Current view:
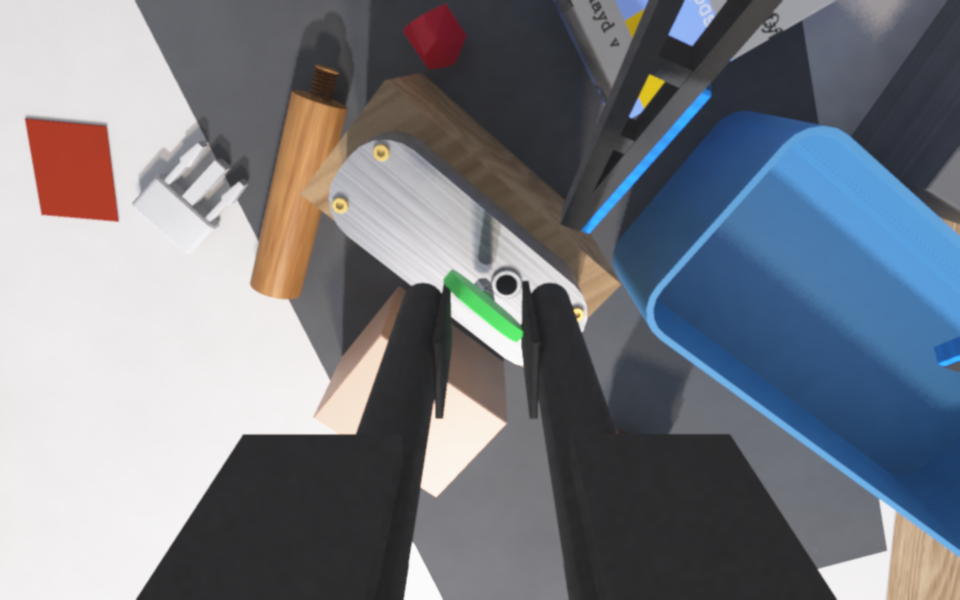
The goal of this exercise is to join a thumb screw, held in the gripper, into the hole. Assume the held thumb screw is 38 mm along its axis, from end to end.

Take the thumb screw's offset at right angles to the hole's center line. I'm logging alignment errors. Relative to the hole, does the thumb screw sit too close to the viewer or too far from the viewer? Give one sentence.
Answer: It sits too close to the viewer.

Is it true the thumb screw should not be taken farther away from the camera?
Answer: No

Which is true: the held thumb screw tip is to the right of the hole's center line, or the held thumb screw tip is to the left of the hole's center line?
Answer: left

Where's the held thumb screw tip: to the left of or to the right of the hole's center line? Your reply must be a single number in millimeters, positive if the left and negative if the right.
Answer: 6

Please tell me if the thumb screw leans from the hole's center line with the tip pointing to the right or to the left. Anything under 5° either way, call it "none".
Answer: none

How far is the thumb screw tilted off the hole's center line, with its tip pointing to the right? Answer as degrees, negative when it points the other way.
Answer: -1

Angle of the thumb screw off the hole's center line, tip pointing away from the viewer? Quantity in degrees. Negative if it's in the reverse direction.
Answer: 12

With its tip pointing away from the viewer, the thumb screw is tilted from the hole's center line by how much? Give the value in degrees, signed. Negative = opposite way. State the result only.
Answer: 12
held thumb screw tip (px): (483, 287)
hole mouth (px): (506, 285)
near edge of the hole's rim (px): (506, 274)
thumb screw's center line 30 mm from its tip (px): (484, 305)
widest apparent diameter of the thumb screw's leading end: 19 px
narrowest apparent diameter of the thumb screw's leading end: 18 px
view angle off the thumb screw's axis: 8°
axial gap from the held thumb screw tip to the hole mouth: 3 mm
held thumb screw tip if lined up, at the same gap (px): (506, 289)
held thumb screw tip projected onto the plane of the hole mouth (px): (483, 282)
